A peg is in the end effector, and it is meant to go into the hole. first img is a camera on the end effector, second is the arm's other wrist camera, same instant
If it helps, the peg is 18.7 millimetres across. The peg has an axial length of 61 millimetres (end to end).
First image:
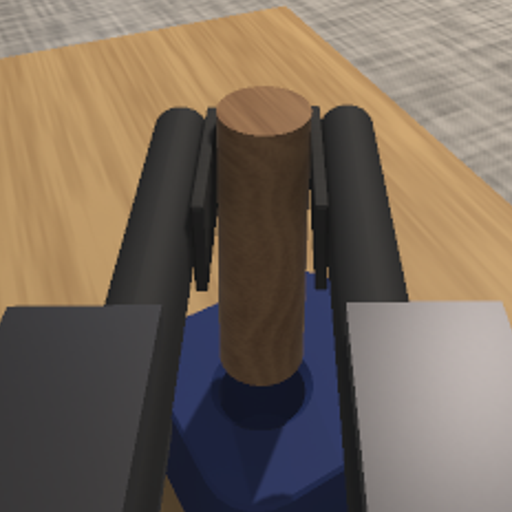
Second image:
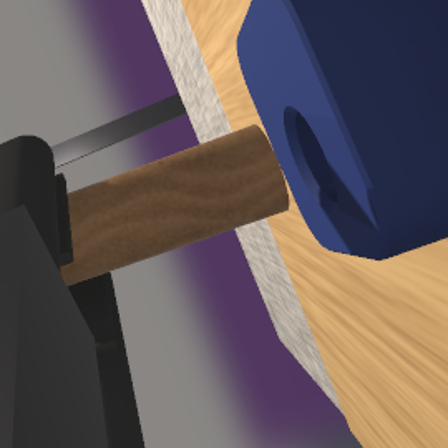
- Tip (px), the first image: x=261, y=350
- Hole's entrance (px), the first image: x=261, y=384
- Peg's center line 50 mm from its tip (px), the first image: x=263, y=159
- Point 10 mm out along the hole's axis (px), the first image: x=260, y=349
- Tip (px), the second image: x=269, y=167
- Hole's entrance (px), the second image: x=308, y=160
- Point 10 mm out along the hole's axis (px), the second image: x=259, y=179
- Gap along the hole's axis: 7 mm
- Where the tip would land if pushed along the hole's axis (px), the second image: x=303, y=154
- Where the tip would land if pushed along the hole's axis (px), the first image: x=262, y=373

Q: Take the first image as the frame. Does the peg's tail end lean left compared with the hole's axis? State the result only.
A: No

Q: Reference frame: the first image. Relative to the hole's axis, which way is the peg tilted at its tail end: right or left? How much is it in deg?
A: Right, 2 deg

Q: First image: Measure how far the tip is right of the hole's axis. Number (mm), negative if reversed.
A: 0

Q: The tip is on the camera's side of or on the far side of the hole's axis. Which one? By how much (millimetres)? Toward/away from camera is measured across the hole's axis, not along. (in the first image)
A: Far side, 3 mm

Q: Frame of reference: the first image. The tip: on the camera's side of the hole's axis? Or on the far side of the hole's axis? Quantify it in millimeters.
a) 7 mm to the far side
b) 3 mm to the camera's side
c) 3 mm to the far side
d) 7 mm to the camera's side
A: c
